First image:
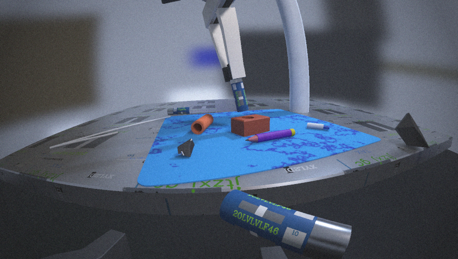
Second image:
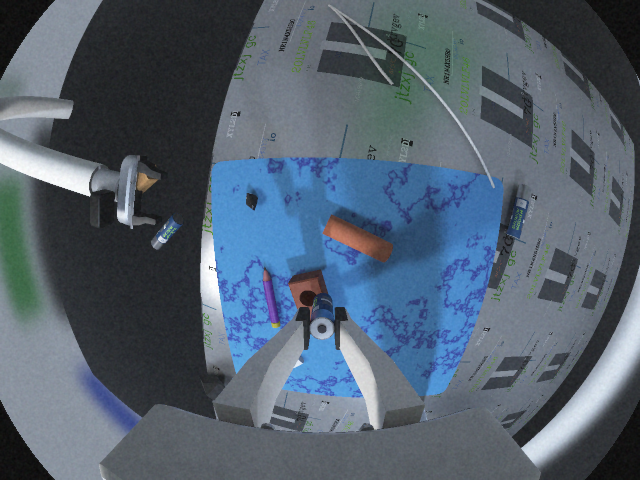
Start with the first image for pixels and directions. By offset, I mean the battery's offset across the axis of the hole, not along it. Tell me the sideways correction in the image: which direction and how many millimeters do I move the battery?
Right, 8.7 mm
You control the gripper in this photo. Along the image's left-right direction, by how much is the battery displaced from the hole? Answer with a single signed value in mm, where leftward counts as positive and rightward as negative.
+8.7 mm
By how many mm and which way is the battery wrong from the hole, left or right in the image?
8.7 mm left
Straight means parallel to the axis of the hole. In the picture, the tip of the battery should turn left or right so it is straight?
left
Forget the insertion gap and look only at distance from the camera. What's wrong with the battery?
Too far from the camera.
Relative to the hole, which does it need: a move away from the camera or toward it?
toward
